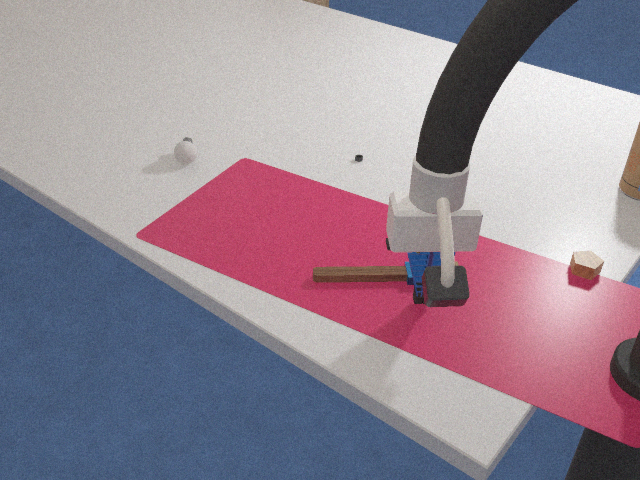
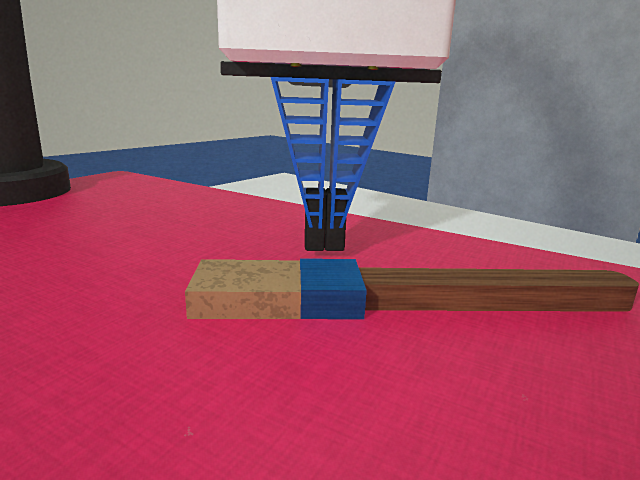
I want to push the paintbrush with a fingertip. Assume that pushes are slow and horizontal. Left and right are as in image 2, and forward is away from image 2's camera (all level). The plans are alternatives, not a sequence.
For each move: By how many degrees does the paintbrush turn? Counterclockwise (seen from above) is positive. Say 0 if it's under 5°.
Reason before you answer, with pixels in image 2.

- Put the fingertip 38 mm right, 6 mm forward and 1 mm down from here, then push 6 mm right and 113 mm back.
Center of mass: [386, 288]
Path: [391, 246] to [462, 367]
Looking along the push, its line passes 14 mm left of the center of mass.
Pushing on the left turns it clockwise.
Answer: -38

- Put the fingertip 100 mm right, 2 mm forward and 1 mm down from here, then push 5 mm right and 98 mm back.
Center of mass: [386, 288]
Path: [505, 253] to [629, 354]
Looking along the push, its line passes 76 mm left of the center of mass.
Pushing on the left turns it clockwise.
Answer: -31

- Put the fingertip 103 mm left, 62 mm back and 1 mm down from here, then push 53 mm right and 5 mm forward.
Center of mass: [386, 288]
Path: [78, 293] to [208, 292]
Looking along the push, its line passes 2 mm left of the center of mass.
That leaves almost no lever to turn it.
Answer: 0
